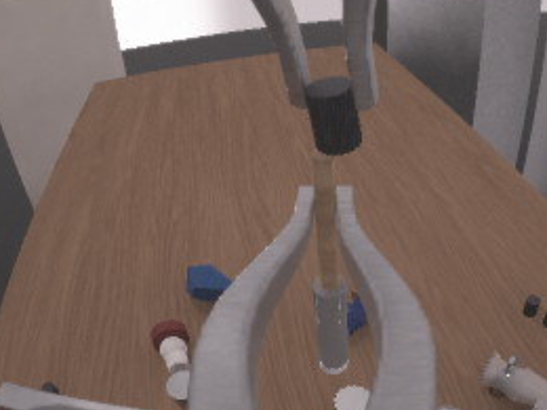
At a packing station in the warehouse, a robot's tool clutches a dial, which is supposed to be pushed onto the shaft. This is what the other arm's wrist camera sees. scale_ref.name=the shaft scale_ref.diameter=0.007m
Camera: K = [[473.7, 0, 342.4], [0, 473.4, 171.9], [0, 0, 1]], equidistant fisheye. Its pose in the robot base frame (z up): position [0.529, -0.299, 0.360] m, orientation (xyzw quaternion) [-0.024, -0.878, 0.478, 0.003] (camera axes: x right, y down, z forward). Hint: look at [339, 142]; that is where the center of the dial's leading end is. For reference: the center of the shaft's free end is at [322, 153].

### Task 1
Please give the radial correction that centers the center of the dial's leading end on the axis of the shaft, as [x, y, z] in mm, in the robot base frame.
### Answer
[5.3, -3.4, 0.0]
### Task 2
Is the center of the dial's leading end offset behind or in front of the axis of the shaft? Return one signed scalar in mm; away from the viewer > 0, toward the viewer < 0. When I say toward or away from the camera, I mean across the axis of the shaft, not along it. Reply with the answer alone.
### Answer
-3
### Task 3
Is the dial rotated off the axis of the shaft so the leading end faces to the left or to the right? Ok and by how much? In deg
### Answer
Right, 8 deg
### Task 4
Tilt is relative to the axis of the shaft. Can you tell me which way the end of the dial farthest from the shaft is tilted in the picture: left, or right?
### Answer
Left
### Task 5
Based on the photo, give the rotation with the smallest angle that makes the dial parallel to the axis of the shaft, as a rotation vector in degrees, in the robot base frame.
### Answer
[2, -8, 0]
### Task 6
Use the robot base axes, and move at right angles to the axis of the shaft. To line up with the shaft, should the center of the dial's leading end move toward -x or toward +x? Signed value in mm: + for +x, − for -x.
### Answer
5
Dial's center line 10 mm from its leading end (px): [333, 114]
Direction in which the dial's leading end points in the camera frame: [0.15, 0.81, 0.57]
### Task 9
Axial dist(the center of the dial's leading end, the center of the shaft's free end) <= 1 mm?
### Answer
No
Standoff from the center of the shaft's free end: 6 mm
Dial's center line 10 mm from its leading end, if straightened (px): [338, 113]
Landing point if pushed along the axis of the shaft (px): [339, 158]
